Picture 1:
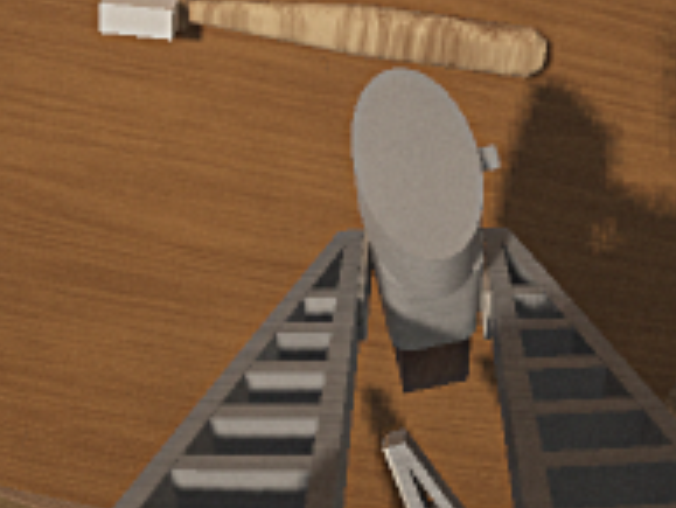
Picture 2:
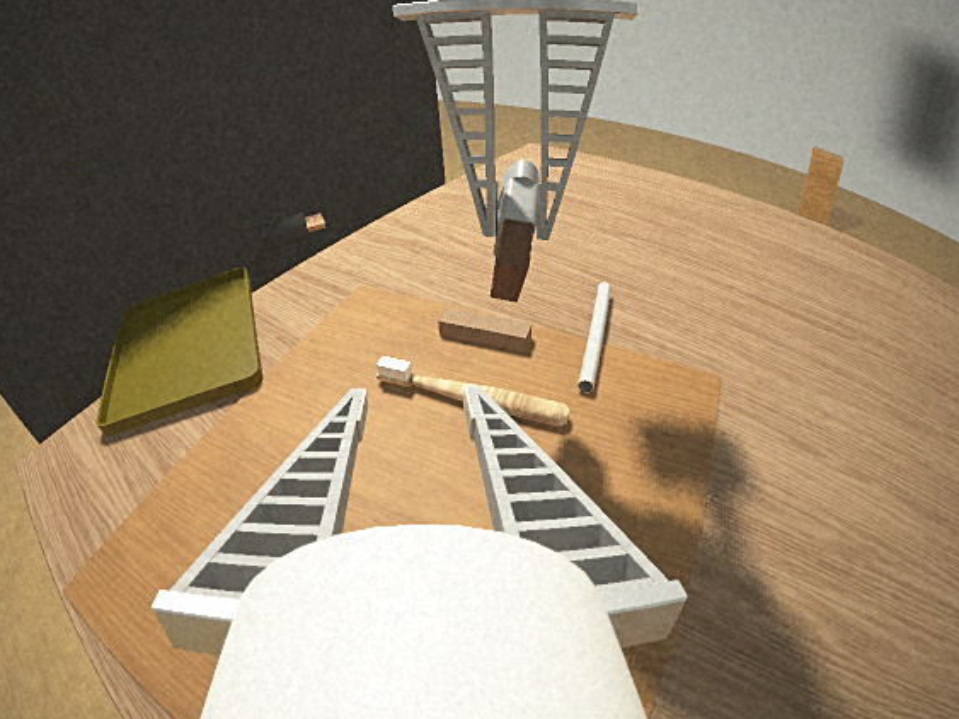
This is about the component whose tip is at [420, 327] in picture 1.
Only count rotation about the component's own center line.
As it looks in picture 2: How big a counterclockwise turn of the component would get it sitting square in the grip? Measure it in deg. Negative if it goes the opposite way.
11

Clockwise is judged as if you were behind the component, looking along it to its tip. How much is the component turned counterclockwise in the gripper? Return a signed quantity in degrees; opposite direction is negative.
11

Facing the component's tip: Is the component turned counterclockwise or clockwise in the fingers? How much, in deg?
clockwise, 11°
